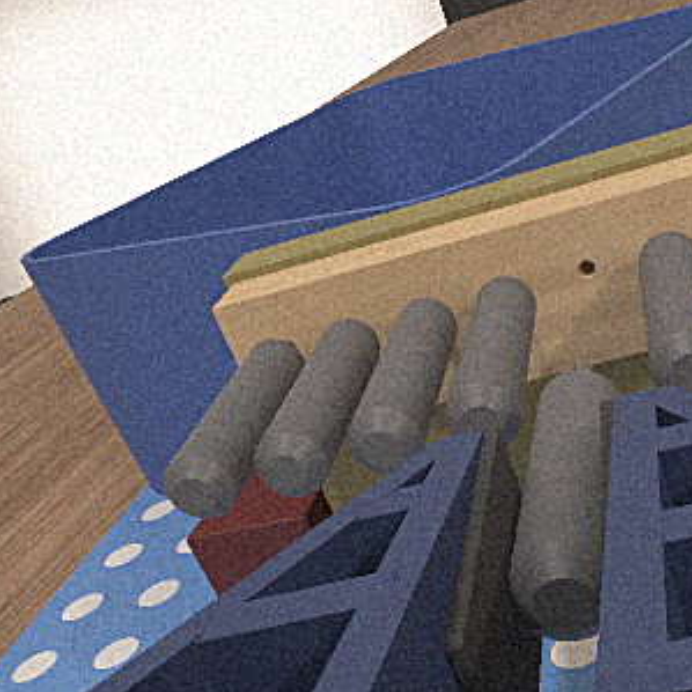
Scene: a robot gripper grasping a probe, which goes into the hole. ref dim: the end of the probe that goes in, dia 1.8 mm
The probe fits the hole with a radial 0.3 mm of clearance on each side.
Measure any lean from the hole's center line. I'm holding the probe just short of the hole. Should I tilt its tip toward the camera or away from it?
Toward the camera.
